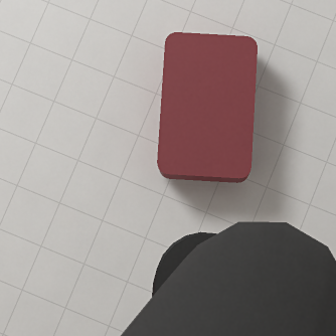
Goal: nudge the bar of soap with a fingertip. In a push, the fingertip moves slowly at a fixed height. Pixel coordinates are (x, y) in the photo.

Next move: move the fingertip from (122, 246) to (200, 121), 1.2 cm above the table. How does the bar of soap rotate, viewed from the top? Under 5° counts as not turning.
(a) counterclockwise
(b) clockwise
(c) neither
c
